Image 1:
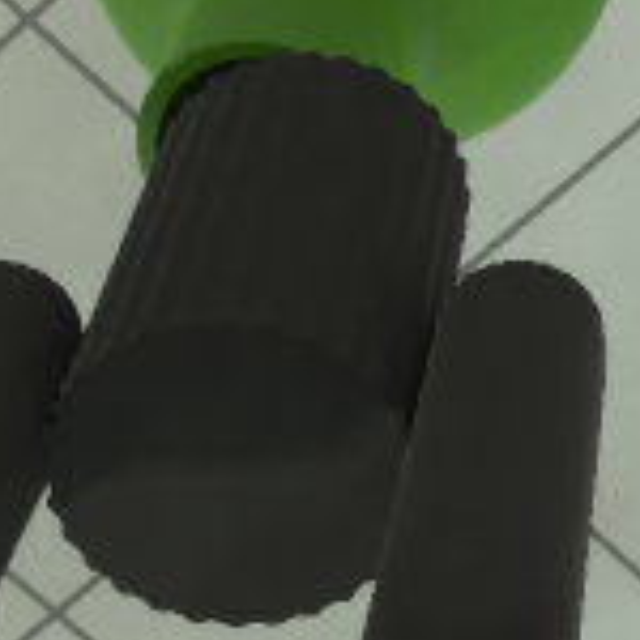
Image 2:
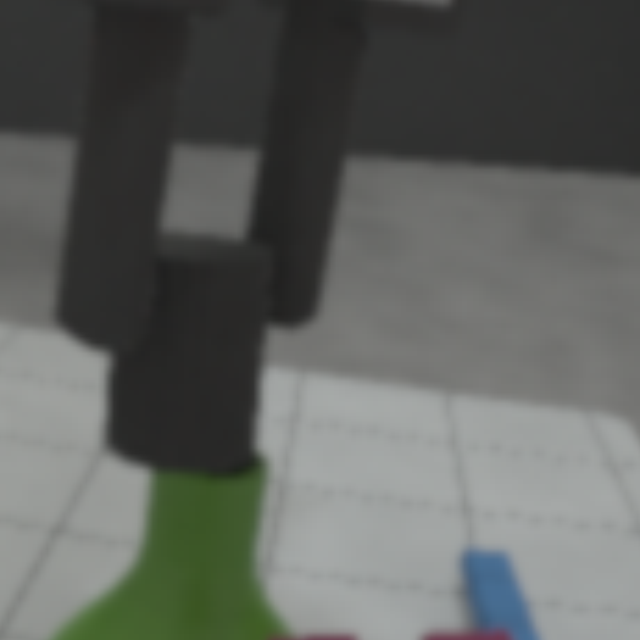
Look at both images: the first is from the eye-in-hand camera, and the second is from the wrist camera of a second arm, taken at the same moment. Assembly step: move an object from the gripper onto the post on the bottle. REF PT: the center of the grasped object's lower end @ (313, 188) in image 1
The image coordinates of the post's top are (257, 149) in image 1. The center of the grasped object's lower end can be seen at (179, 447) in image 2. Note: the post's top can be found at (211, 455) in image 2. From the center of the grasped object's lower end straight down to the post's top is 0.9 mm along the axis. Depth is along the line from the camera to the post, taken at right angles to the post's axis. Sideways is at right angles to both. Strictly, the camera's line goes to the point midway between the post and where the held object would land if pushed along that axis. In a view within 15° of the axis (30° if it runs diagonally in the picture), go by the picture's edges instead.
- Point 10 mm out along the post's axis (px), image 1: (226, 225)
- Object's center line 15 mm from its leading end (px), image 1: (274, 325)
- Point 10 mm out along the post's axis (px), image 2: (220, 389)
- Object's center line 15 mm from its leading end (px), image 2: (187, 344)
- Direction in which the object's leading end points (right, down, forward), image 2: [-0.08, 0.99, 0.13]
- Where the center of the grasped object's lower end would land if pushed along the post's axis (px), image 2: (179, 453)
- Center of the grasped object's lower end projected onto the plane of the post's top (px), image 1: (316, 182)
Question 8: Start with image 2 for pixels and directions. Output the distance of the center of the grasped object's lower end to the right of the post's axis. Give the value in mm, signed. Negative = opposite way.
-5
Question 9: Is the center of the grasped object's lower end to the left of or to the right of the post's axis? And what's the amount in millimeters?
5 mm left
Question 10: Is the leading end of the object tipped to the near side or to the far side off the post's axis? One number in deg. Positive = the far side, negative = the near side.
-3
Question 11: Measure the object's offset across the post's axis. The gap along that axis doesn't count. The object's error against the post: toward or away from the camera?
Toward
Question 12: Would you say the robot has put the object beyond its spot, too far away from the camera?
No
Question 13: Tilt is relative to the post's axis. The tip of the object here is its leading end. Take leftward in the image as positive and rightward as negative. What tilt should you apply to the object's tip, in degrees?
3°
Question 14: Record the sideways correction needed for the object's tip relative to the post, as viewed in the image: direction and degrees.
Left, 3°
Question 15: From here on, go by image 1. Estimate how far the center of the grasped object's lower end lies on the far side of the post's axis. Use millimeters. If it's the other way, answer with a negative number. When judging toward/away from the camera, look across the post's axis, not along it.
+1
